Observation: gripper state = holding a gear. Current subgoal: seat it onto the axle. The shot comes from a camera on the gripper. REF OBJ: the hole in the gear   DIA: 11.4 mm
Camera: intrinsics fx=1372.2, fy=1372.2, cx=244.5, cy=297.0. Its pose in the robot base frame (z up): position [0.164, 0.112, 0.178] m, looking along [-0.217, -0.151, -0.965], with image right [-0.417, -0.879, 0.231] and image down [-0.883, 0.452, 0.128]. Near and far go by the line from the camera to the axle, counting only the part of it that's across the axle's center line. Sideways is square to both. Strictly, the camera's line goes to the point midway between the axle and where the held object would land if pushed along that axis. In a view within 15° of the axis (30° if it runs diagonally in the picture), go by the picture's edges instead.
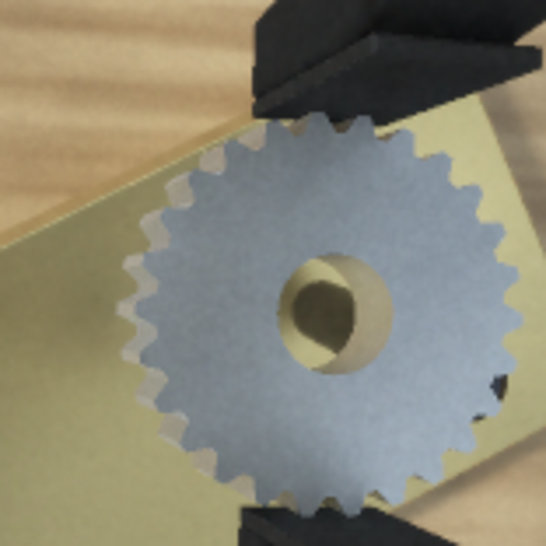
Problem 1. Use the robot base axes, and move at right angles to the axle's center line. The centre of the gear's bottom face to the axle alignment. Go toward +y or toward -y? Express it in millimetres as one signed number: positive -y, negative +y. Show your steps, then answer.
Move toward the bottom of the picture ≈ -1.3 mm, along [-0.61, 0.79, 0.00]
Move further from the camera ≈ 23.5 mm, along [-0.79, -0.61, 0.00]
y: -1.3 × 0.79 + 23.5 × -0.61 = -15.4 mm
Answer: +15.4
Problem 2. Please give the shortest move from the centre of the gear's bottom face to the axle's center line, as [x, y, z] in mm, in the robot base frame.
[-17.9, -15.4, 0.0]
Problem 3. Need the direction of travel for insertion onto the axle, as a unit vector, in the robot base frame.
[0.00, 0.00, -1.00]
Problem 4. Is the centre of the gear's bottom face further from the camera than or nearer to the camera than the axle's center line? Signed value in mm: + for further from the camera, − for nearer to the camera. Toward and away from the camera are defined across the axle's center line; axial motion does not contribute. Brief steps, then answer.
Leading end at (302, 313), axle at (475, 384)
Gap along the axis ≈ 6.0 mm
Pushed straight on, it lands at (287, 305)
Its miss has a component of 203.6 px nearer to the camera
Scale that way ≈ 8.65 px/mm
Offset = 203.6 / 8.65 = 23.5 mm
Answer: -23.5
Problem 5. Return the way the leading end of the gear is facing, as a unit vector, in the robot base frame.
[-0.11, 0.06, -0.99]
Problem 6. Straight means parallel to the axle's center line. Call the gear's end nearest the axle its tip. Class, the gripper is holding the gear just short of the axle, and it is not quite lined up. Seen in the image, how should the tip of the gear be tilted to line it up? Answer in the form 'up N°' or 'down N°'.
up 7°
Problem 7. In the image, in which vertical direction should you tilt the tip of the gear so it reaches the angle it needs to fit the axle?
Up
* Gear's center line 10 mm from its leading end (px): (331, 314)
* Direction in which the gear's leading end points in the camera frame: [-0.24, 0.00, 0.97]
